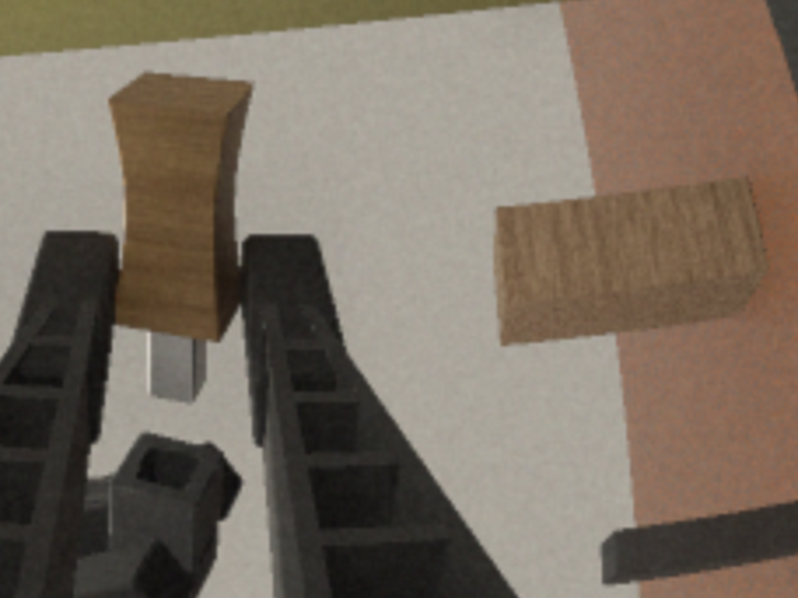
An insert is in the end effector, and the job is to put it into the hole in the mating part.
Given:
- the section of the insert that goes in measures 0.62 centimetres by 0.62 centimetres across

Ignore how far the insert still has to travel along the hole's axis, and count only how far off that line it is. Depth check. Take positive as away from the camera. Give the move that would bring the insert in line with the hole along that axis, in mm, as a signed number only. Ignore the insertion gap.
-3

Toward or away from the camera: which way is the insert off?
Away from the camera

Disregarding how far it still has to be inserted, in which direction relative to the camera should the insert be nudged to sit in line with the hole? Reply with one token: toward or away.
toward

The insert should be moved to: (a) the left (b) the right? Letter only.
a

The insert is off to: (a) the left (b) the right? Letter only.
b

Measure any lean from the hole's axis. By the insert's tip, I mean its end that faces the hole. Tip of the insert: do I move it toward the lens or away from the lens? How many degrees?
Away from the lens, 5°
